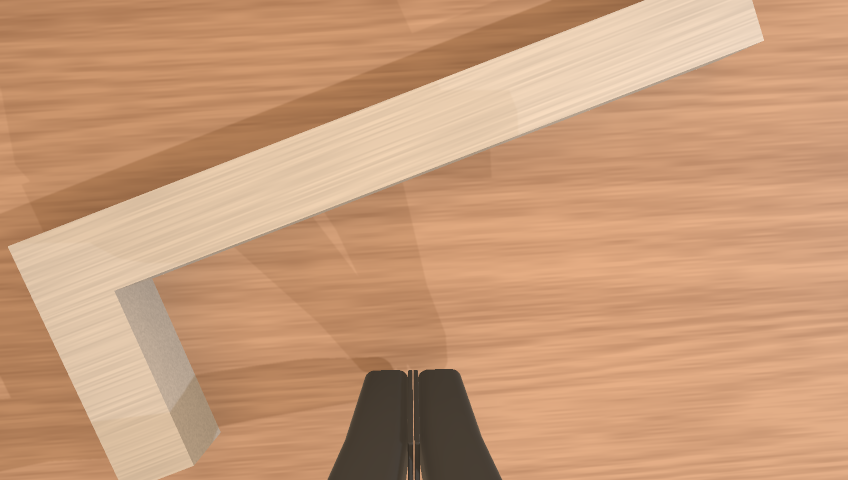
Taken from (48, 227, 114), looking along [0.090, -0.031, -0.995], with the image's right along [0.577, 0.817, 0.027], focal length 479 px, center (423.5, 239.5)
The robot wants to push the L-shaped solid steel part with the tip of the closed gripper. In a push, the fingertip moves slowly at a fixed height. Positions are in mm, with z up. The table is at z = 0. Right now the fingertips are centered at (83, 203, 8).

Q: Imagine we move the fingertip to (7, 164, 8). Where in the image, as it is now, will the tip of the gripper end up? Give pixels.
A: (63, 210)

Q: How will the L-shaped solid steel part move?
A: It slides, and turns clockwise by about 15° (seen from above).
